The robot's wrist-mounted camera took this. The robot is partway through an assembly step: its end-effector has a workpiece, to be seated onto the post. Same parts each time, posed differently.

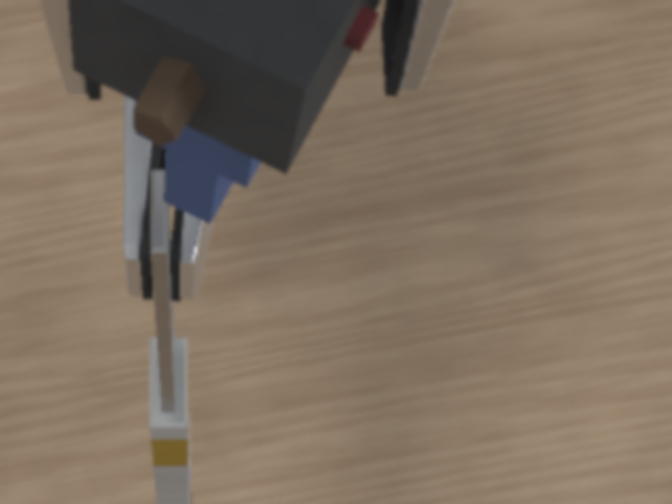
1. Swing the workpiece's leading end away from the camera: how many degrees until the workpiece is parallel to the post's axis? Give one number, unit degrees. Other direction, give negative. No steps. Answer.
-6
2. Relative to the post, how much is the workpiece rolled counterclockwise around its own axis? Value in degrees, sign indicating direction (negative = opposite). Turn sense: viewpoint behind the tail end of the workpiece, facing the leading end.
-27
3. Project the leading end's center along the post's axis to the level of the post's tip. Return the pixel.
(216, 190)
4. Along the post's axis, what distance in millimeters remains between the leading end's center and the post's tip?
6.4 mm

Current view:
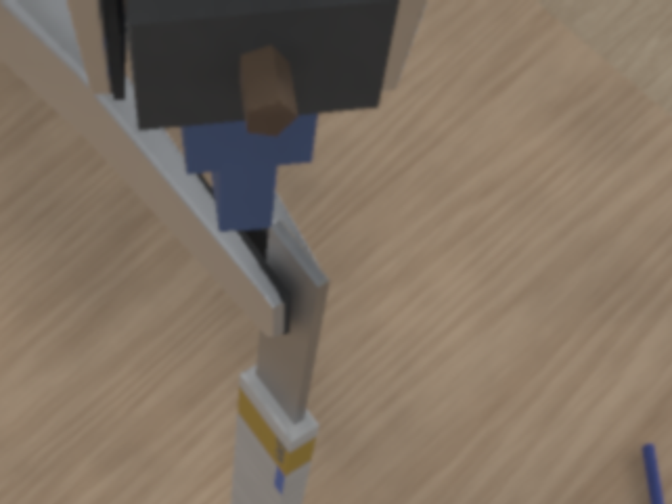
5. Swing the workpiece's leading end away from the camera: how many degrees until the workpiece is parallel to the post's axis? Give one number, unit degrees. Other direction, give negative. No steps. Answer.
0
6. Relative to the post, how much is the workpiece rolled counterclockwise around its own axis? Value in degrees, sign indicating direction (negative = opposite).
-27
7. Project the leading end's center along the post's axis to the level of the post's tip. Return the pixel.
(231, 293)
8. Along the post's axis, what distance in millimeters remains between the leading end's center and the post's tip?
27.9 mm

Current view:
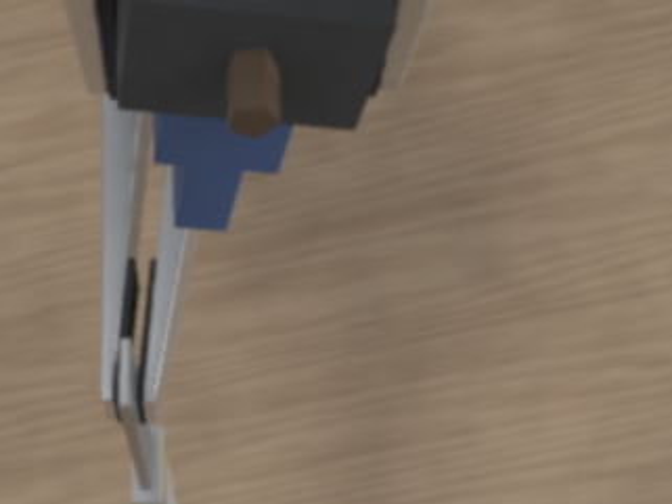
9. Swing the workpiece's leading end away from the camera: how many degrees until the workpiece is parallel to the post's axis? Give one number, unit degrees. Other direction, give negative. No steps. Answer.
3
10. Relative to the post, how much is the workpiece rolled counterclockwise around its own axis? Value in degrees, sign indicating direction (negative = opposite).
0
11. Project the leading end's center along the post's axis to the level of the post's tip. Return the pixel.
(213, 367)
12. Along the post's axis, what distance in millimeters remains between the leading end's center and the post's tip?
59.9 mm

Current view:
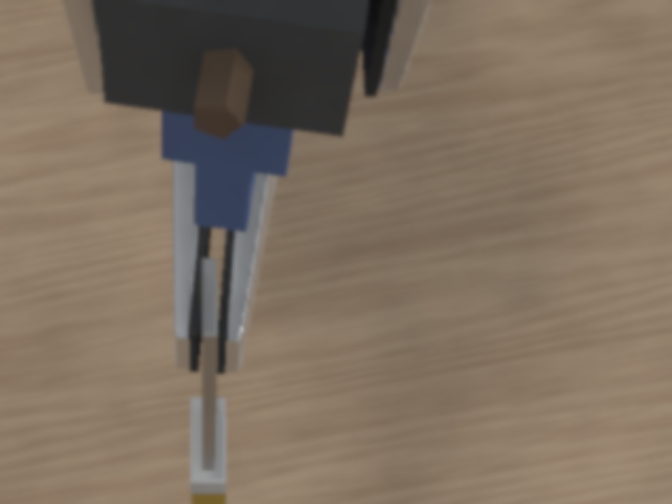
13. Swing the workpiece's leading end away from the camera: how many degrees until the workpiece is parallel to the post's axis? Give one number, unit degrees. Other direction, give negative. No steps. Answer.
0
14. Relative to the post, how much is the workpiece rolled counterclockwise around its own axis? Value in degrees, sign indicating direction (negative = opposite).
-9
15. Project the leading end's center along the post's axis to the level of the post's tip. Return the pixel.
(226, 267)
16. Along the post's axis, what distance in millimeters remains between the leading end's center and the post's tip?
21.5 mm

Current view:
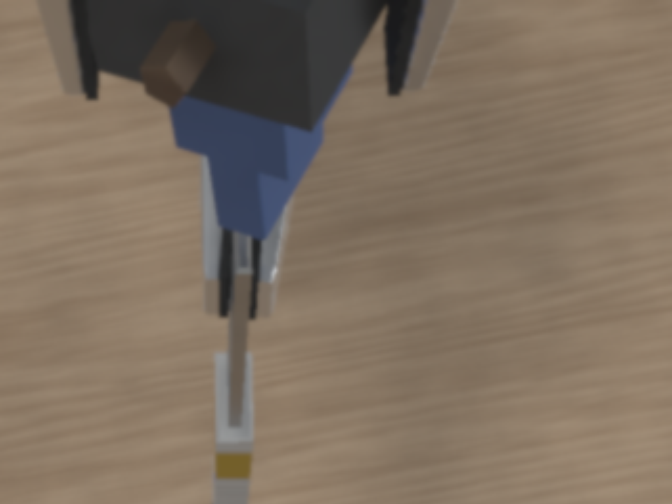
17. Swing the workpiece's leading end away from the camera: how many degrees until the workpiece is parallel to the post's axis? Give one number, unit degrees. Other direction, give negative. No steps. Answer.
5
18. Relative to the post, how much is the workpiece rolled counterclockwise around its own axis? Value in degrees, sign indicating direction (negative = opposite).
-27
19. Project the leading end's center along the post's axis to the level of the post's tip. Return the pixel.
(267, 228)
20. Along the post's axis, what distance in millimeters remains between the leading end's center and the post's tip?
9.6 mm

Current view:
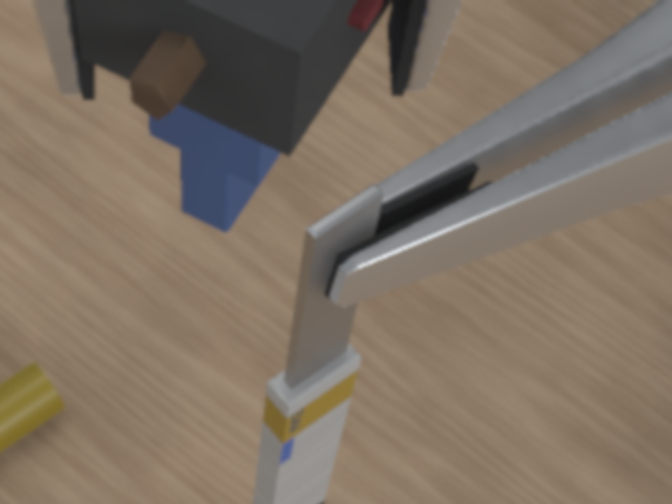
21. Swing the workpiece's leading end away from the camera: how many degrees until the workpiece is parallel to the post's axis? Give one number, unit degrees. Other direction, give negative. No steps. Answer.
0
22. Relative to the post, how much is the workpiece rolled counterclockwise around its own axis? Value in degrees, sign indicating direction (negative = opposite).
23
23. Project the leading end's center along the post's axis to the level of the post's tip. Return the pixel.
(232, 264)
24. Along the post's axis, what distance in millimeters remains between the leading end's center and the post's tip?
20.5 mm

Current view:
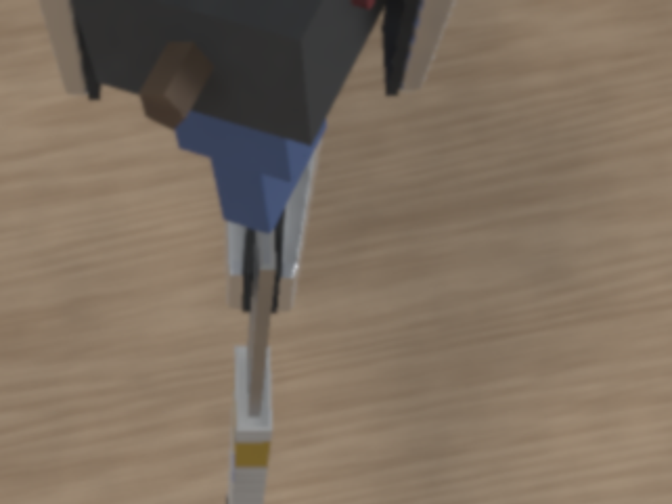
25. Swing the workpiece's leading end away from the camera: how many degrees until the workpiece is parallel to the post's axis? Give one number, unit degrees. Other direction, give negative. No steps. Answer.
0
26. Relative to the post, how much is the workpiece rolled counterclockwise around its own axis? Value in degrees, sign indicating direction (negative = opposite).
-27
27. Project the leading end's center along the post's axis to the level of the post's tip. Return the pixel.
(268, 255)
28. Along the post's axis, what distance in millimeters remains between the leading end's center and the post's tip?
18.2 mm

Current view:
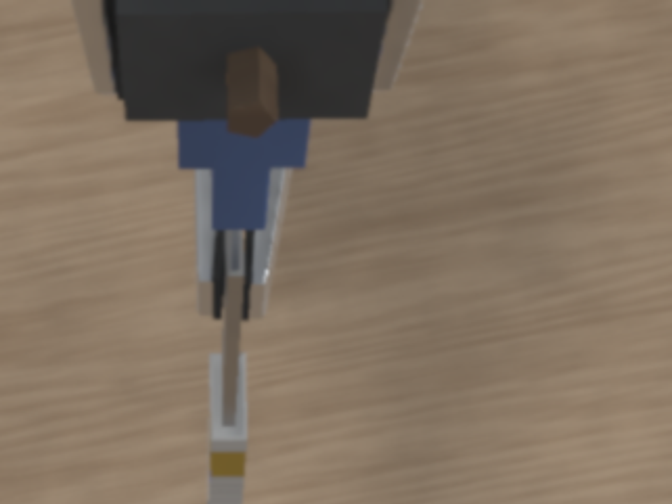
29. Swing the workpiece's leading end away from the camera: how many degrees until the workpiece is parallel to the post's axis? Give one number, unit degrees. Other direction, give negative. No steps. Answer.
0
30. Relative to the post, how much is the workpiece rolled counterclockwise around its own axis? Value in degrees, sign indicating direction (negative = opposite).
0
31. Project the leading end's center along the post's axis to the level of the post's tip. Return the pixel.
(235, 233)
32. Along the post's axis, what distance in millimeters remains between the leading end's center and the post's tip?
13.0 mm
